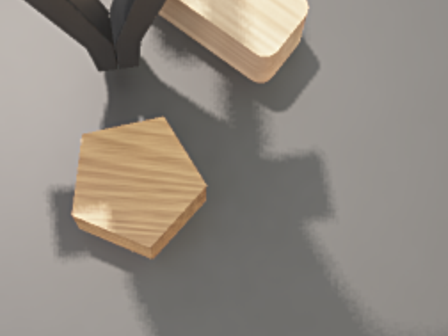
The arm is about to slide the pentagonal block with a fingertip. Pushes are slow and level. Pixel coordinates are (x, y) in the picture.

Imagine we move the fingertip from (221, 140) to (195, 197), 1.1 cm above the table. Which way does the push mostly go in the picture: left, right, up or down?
down

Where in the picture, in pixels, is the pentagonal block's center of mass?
(136, 187)

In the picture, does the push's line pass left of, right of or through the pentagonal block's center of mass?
Right of it

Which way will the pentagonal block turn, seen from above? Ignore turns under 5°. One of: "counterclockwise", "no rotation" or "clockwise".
clockwise
